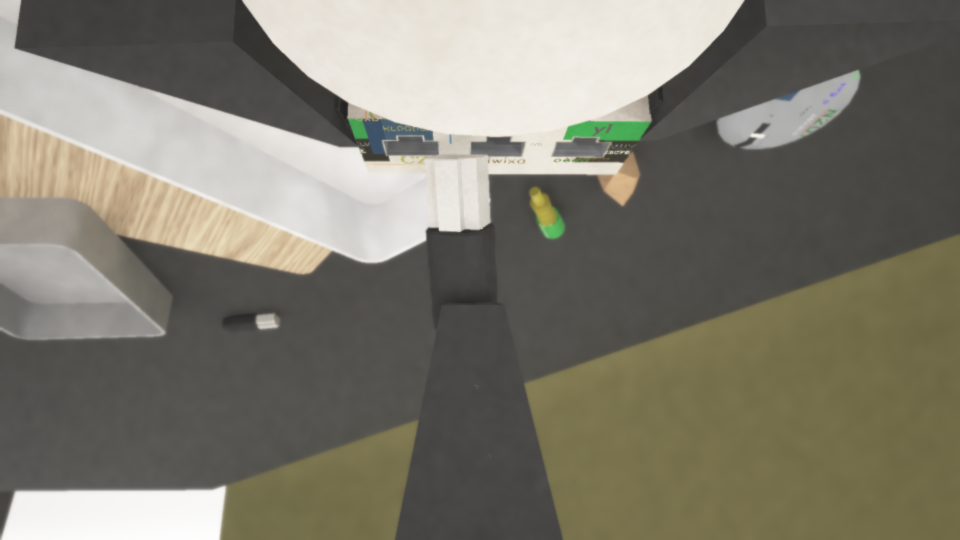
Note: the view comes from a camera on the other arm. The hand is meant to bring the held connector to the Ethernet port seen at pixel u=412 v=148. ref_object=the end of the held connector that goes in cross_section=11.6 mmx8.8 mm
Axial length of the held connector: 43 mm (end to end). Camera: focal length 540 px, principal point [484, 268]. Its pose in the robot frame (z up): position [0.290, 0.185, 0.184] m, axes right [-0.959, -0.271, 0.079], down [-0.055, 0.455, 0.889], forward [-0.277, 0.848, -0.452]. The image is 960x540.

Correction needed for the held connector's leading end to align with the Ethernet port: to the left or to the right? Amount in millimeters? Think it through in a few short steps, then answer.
Tip at [456, 156], Ethernet port at [412, 148]
Gap along the axis ≈ 5.9 mm
Pushed straight in, it lands at [456, 130]
Its miss has a component of 43.8 px to the right
Scale that way ≈ 4.58 px/mm
Offset = 43.8 / 4.58 = 9.6 mm
Final answer: 9.6 mm left
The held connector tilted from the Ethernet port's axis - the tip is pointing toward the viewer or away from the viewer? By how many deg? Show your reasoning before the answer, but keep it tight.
If it were straight, the held connector would be seen about 64° from end-on
It's seen about 96° from end-on
Its rear end leans 96 - 64 = 32° away from the viewer, so its tip points toward the viewer
Final answer: 32 degrees toward
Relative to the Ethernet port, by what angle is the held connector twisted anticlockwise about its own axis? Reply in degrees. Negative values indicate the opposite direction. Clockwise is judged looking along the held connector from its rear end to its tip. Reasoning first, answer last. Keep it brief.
Across its tip, its midline runs from [431, 156] to [482, 156]
Matched to the Ethernet port, that would run from [428, 157] to [483, 154]
So it's rolled about 25° anticlockwise
Final answer: 25
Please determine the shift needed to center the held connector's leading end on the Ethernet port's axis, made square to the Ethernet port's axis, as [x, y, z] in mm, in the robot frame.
[7.7, 10.1, -2.3]
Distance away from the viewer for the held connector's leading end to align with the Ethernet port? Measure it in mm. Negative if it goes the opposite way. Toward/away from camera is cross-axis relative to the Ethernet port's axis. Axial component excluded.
8.7
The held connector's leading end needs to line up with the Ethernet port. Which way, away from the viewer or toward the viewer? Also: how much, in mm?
8.7 mm away
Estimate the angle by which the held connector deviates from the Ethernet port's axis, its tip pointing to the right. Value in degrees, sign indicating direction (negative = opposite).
-4
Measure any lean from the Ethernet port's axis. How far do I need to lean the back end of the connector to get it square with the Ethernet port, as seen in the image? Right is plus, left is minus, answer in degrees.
-4°
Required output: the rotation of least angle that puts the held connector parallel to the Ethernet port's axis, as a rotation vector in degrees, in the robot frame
[30, 10, -2]
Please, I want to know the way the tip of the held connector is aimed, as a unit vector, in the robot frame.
[0.18, -0.68, -0.71]
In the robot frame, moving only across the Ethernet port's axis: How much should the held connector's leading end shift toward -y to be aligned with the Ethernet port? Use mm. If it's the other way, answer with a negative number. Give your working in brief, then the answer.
Move to the right ≈ -9.6 mm, along [-0.98, -0.18, 0.04]
Move away from the viewer ≈ 8.7 mm, along [-0.19, 0.96, -0.22]
y: -9.6 × -0.18 + 8.7 × 0.96 = 10.1 mm
Final answer: -10.1
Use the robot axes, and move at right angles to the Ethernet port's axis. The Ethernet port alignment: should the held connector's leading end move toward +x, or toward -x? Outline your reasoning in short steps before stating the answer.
Move to the right ≈ -9.6 mm, along [-0.98, -0.18, 0.04]
Move away from the viewer ≈ 8.7 mm, along [-0.19, 0.96, -0.22]
x: -9.6 × -0.98 + 8.7 × -0.19 = 7.8 mm
Final answer: +x
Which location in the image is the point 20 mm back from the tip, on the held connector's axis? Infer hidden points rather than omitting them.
[461, 248]
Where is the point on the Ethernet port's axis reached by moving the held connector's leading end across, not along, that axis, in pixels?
[411, 172]
